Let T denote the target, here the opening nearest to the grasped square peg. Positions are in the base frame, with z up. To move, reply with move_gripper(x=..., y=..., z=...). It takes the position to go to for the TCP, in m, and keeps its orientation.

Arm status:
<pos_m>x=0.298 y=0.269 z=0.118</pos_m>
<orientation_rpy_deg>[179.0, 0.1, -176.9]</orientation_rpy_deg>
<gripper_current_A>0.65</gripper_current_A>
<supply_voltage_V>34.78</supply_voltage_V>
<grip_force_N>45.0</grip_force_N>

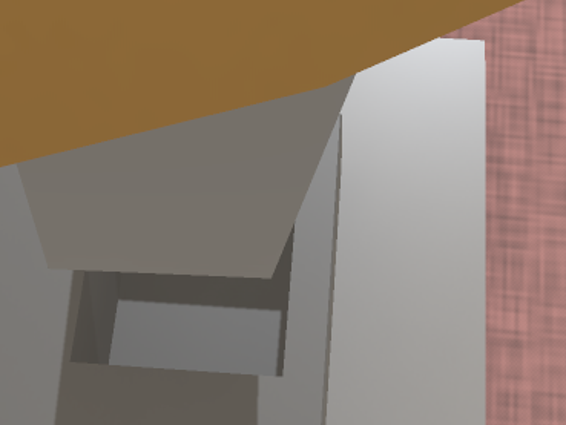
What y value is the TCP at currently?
0.269
